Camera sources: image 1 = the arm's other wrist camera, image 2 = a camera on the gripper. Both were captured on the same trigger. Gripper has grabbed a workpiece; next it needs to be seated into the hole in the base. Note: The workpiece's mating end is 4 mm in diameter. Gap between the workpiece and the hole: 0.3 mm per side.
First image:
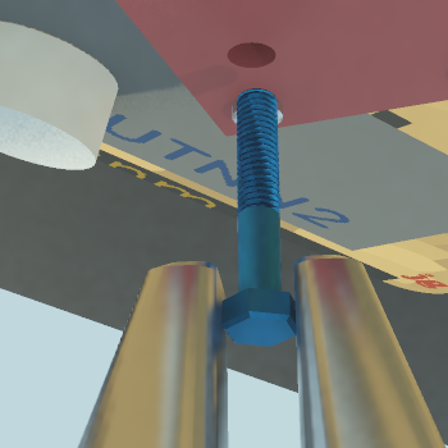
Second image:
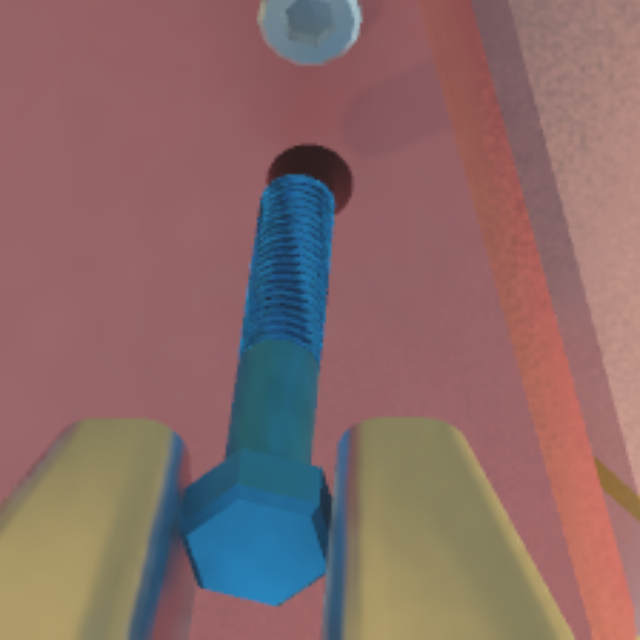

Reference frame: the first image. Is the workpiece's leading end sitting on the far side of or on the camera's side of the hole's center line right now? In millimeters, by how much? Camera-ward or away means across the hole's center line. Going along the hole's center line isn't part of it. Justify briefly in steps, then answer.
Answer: The first image: leading end at (256,100), hole at (251,55)
The second image: leading end at (297,203), hole at (309,183)
Let g be the gap along the axis, d the offset away from the first image's camera, and s the offset to the right in the first image
s ≈ 0.4 mm
In the first image it looks 4.1 mm out along the axis: 0.86 g + 0.51 d = 4.1
In the second image it looks 1.1 mm out along the axis: 0.46 g - 0.88 d + 0.08 s = 1.1
Solving: g = 4.2 mm, d = 1.0 mm
Final answer: 1.0 mm to the far side
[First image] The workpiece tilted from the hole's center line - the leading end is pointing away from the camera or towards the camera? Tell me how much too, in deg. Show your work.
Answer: Leading end at (256,100)
20 mm back along its center line: (260,284)
If it were straight, that would be at (263,298)
The difference has a component of 10.8 px towards the camera
At about 3.5 px/mm, that's 10.8 / 3.5 = 3.1 mm
Its tail end leans asin(3.1 / 20) = 9° that way, so its leading end points away from the camera
Final answer: 9° away
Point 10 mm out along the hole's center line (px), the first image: (254,151)
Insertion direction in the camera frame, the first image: [-0.05, -0.97, 0.24]
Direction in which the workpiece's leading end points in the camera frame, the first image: [-0.05, -0.92, 0.39]
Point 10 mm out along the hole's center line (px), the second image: (295,277)
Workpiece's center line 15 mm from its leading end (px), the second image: (275,399)
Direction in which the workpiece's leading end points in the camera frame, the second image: [0.00, -0.46, 0.89]
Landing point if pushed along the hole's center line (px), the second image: (303,166)
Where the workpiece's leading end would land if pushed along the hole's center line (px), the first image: (255,60)
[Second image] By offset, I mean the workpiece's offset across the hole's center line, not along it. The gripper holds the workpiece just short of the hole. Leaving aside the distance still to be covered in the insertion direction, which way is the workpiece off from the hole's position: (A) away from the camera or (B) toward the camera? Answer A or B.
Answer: B
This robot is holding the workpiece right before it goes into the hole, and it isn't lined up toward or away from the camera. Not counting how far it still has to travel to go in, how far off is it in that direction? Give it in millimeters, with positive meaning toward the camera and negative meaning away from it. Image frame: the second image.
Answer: +1.0 mm
